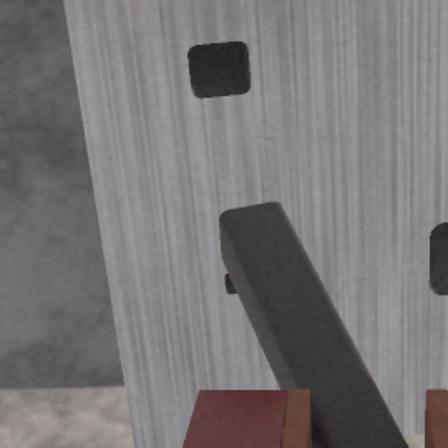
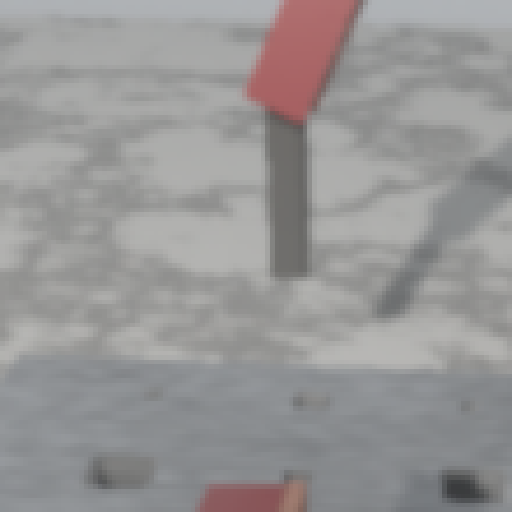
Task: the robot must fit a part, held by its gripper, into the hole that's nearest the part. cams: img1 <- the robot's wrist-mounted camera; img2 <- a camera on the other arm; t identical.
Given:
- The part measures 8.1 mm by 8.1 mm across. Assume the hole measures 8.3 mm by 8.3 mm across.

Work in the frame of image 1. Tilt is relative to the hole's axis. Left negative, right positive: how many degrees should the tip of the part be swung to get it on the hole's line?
10°
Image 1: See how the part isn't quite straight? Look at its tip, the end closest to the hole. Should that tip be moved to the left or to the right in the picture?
Right
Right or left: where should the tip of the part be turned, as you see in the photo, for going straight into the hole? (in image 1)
right
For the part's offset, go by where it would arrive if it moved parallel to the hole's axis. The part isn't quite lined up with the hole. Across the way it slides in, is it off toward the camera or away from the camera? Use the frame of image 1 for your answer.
away
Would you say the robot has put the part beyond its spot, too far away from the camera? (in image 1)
Yes
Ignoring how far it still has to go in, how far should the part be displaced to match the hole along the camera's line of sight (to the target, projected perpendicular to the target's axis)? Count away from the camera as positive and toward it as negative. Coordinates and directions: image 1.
-5 mm
